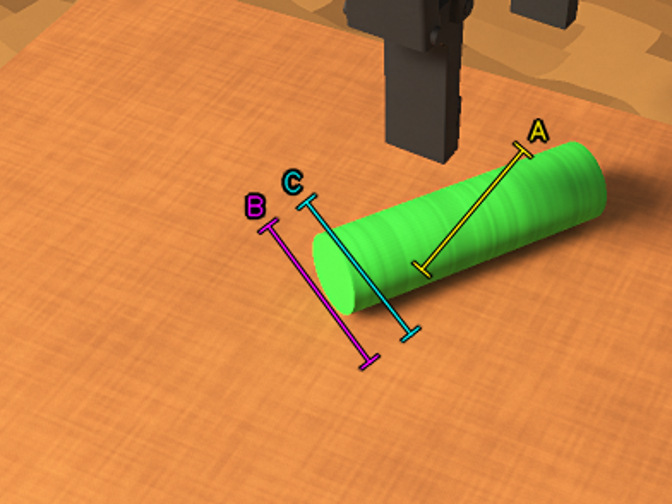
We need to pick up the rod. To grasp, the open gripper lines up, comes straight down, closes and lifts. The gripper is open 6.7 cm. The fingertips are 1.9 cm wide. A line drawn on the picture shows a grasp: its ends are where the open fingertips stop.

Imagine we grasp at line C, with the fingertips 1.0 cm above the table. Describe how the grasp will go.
It's held firmly, and lifts cleanly.
